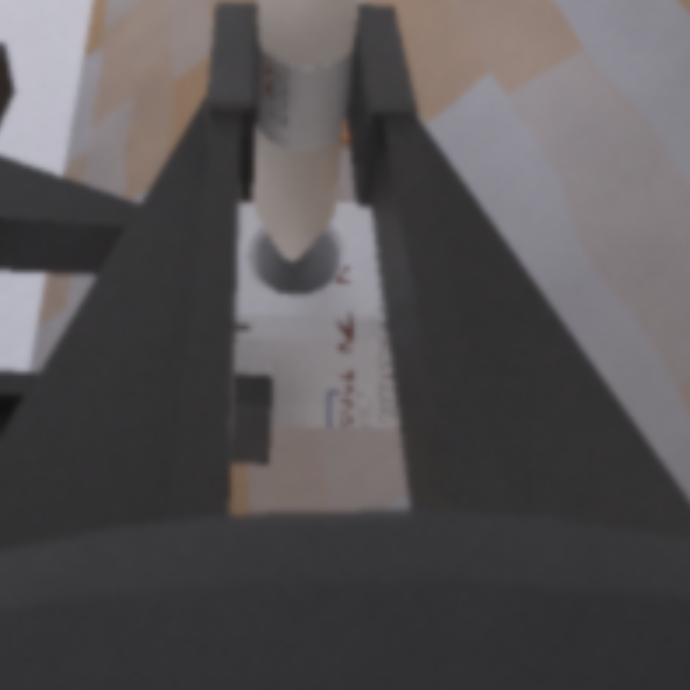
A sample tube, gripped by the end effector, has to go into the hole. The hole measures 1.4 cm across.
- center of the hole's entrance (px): x=296, y=253
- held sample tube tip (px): x=291, y=251
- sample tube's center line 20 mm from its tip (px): x=297, y=161
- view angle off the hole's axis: 37°
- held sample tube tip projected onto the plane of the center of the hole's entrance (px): x=292, y=262
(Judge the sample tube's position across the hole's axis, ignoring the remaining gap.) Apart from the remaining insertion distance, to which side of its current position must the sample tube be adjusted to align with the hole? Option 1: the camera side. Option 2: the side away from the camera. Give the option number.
2
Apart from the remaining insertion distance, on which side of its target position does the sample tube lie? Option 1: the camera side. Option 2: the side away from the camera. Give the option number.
1
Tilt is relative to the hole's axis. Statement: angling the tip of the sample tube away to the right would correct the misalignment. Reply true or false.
true
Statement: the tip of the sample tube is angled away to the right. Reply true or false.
false
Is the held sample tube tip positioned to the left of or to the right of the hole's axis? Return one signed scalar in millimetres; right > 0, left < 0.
-0.8
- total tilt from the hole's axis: 5°
